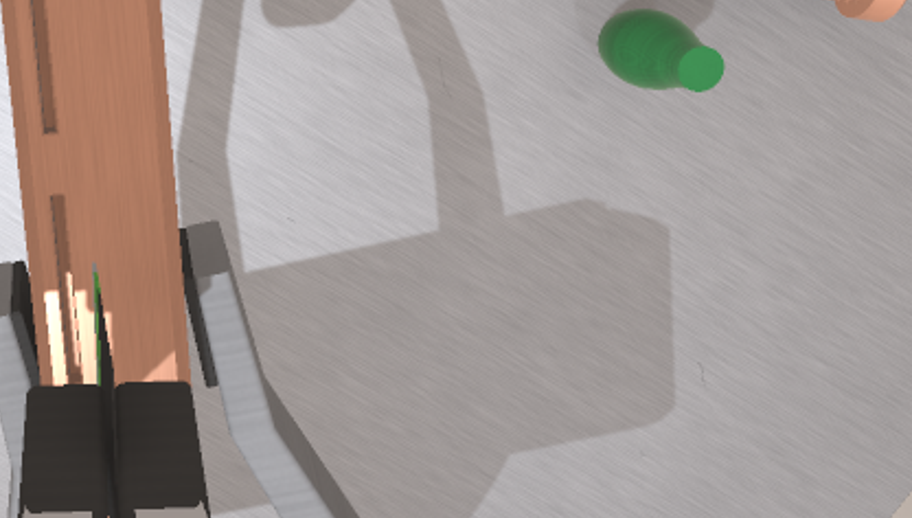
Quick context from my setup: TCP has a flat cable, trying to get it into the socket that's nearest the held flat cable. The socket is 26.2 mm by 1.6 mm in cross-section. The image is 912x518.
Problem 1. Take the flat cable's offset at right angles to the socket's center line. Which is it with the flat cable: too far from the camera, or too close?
Too far from the camera, 5.7 mm.
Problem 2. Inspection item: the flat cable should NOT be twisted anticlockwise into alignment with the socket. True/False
False
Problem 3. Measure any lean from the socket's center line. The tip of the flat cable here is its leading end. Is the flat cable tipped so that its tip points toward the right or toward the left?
Its tip points toward the left.
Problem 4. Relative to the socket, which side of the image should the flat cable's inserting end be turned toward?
Right
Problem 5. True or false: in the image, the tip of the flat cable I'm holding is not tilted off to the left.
False
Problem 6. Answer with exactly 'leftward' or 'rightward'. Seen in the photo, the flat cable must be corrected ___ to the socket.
leftward
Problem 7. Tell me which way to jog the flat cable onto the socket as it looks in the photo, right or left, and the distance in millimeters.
Left, 4.3 millimeters
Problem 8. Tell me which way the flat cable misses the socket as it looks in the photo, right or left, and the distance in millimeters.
Right, 4.3 millimeters
